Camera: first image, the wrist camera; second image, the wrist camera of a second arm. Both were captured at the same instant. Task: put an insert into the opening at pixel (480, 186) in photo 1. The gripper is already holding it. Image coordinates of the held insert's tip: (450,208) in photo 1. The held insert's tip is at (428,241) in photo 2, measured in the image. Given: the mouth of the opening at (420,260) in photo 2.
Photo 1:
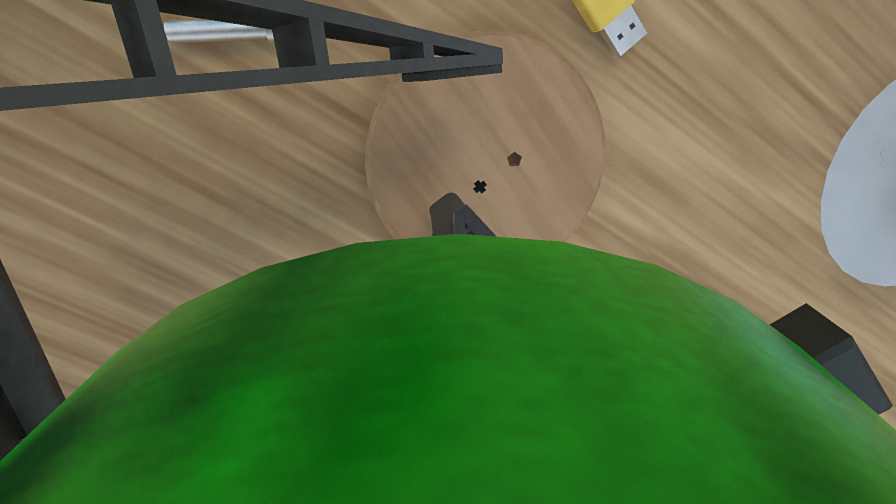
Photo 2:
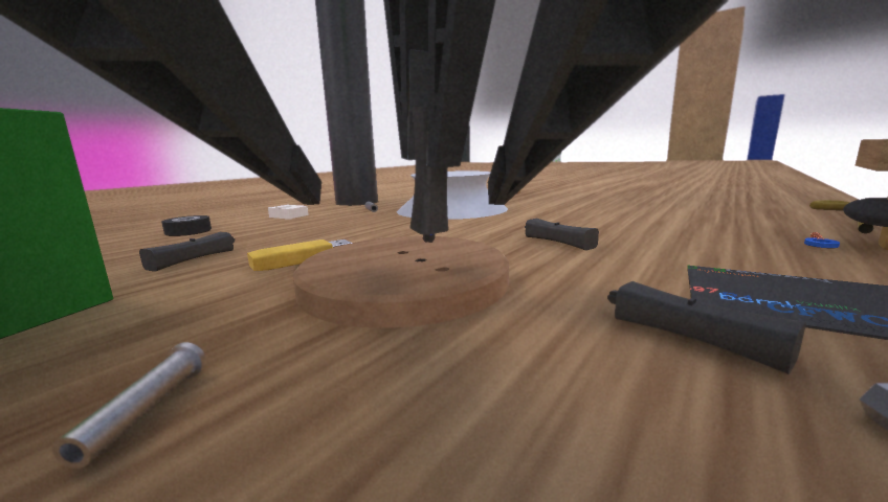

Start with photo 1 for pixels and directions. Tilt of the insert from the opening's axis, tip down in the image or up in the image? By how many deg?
Up, 5°

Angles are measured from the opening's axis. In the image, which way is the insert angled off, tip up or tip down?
Tip up

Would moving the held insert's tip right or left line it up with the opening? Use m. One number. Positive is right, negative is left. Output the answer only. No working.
+0.0125

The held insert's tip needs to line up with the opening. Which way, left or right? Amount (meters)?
Right, 0.0125 m

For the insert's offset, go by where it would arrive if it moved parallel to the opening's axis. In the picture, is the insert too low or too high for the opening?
It's too low in the picture.

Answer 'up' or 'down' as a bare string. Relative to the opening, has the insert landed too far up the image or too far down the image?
down

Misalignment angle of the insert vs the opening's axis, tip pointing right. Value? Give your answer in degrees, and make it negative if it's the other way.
+7

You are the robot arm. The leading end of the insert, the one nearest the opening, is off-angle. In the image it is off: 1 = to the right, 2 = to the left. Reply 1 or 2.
1
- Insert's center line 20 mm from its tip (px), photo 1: (451,229)
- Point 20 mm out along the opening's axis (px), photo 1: (492,198)
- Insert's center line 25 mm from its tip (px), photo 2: (431,175)
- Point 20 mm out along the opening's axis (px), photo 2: (418,212)
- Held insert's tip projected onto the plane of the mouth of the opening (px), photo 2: (429,269)
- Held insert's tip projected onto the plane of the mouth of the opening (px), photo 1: (446,201)

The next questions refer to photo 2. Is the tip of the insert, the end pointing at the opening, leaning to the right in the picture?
No

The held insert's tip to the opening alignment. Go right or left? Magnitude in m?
Left, 0.0035 m
